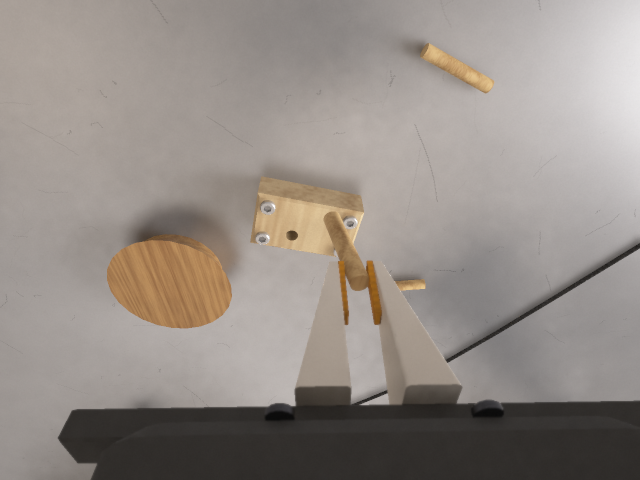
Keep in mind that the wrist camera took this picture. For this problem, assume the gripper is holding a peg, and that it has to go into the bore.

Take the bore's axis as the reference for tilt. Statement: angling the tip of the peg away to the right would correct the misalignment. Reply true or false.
true

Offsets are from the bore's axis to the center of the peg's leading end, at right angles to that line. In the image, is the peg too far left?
No

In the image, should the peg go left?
Yes

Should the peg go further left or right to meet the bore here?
left

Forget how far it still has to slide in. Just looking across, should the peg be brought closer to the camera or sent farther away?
farther away
